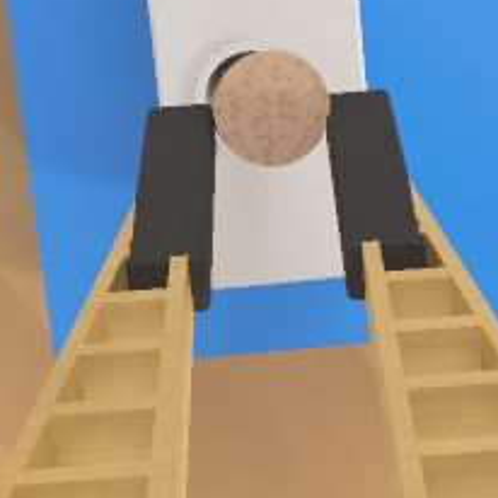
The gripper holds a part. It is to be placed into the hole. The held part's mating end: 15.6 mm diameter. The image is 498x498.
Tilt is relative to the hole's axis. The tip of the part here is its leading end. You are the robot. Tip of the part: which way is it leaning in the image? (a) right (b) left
b
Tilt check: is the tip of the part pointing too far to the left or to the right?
left
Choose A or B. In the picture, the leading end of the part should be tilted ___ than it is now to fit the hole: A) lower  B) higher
B
